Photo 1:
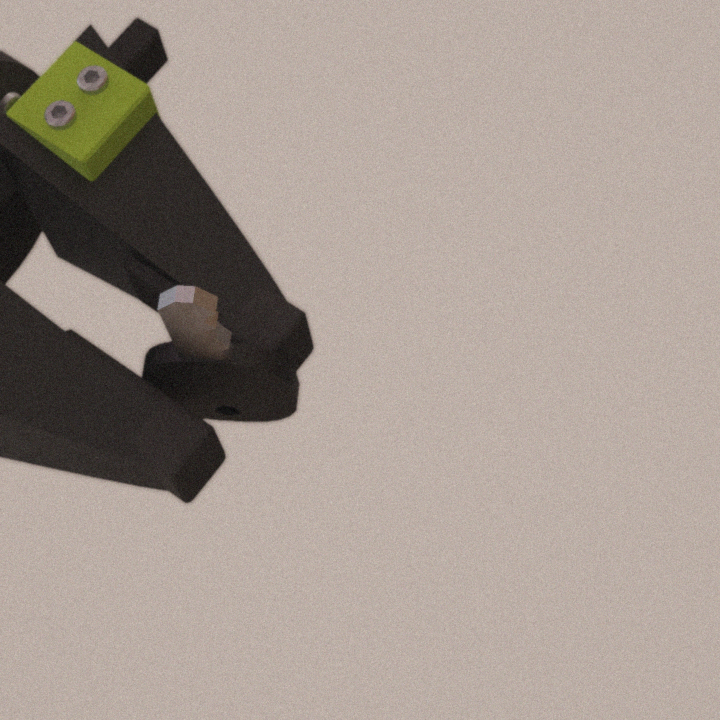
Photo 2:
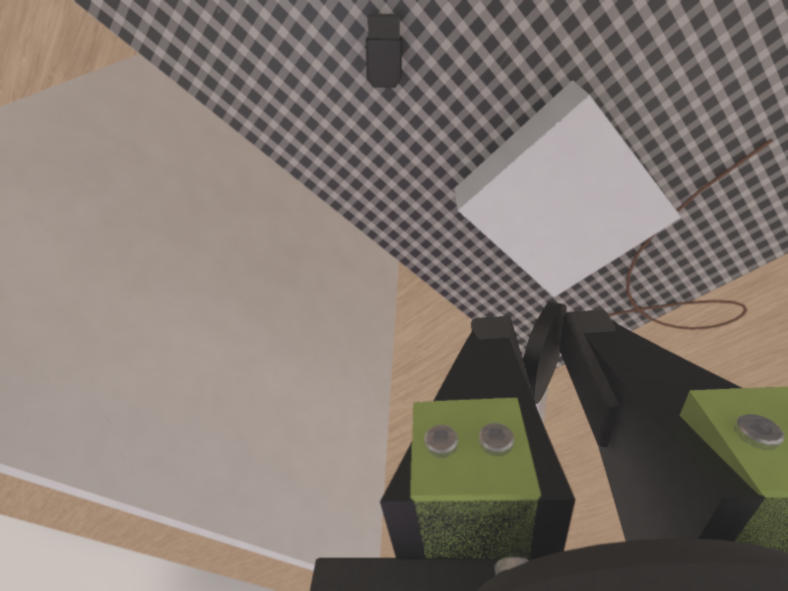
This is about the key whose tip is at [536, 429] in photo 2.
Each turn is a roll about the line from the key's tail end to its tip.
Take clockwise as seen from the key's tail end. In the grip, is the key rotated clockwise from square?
Yes
